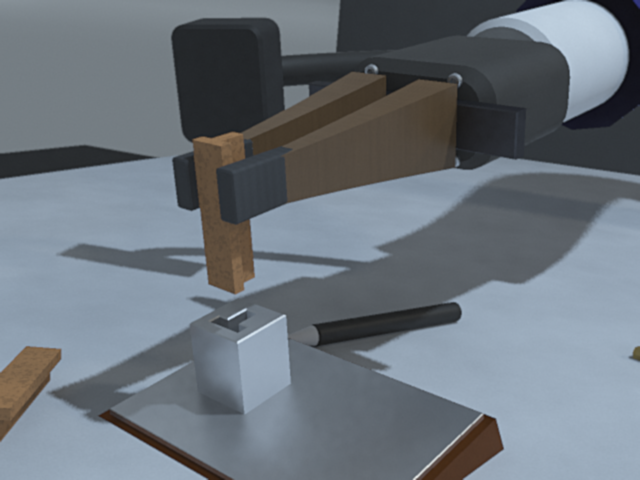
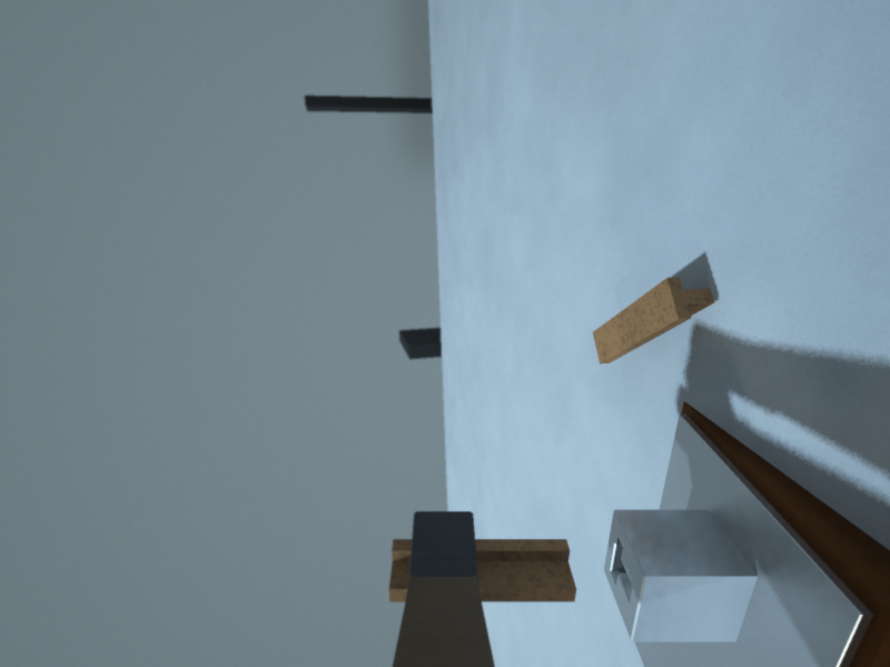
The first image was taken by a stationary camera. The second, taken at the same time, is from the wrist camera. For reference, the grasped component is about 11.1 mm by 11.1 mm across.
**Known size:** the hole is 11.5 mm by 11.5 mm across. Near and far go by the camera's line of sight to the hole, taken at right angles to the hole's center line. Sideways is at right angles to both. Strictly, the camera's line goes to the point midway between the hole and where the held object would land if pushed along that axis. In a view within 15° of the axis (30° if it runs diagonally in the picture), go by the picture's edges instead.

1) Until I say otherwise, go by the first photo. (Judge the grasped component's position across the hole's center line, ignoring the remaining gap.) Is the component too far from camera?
No

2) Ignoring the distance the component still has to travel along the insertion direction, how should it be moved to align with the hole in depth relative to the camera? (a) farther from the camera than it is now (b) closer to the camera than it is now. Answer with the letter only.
a

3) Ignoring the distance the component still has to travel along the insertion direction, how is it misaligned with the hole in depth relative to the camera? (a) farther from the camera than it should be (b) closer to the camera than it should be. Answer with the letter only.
b
